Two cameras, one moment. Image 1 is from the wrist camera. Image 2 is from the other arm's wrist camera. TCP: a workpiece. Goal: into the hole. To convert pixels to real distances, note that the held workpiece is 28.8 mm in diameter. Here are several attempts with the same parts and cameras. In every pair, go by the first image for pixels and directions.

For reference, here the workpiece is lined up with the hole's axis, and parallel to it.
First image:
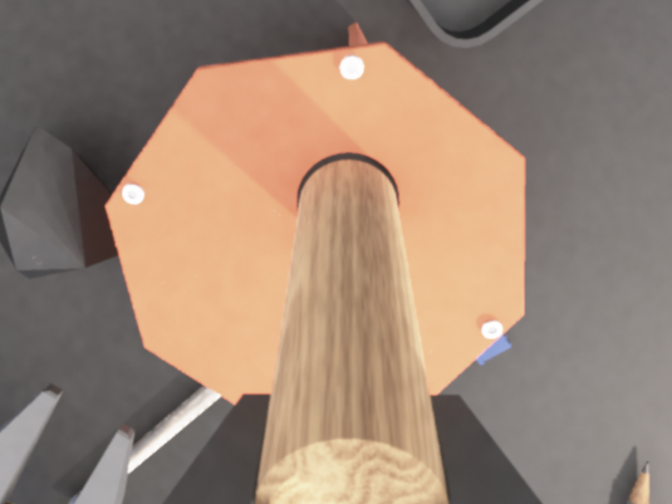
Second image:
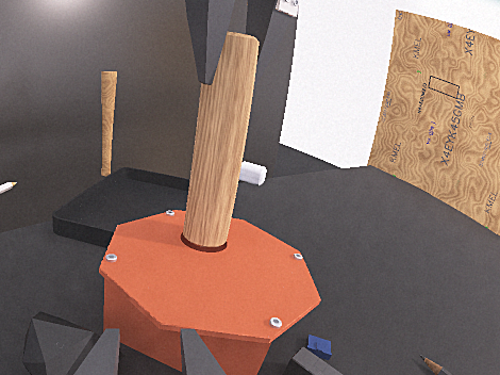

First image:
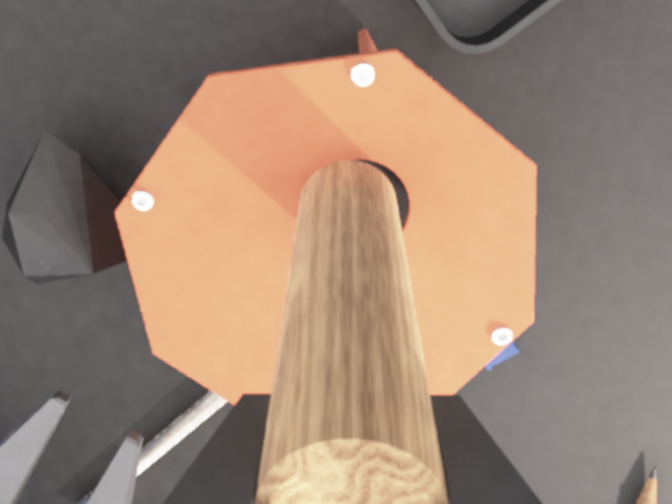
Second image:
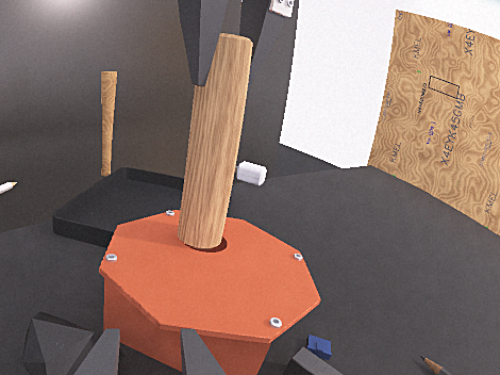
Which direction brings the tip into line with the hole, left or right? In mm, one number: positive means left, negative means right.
-3.0
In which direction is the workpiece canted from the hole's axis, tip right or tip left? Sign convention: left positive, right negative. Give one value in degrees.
0
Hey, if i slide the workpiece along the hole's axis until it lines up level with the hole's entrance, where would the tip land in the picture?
x=347, y=203
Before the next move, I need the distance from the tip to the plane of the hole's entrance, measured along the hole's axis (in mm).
0.1

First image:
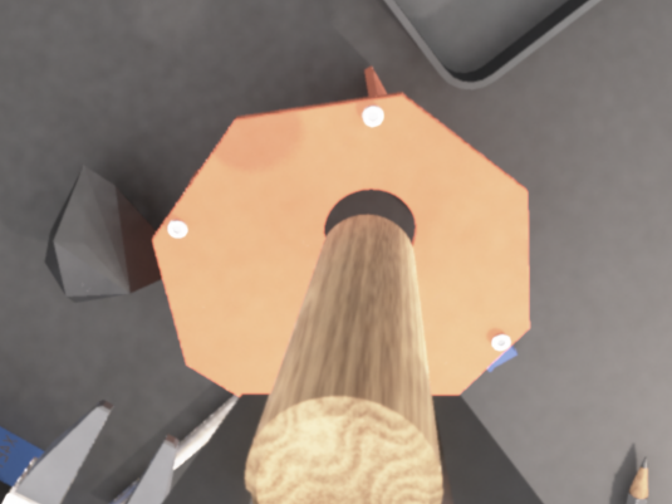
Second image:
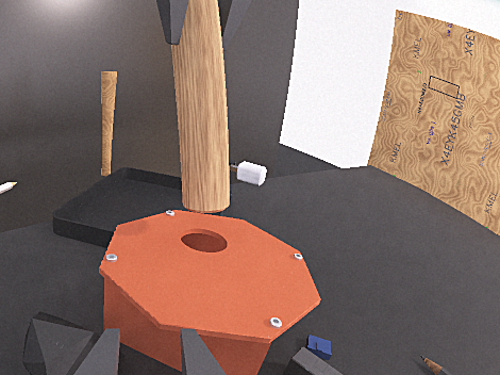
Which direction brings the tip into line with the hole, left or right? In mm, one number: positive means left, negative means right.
-1.8
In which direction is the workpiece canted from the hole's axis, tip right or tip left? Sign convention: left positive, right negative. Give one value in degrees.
-3
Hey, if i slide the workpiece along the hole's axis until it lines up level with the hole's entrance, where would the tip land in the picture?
x=364, y=228
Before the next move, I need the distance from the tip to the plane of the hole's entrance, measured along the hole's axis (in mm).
23.2
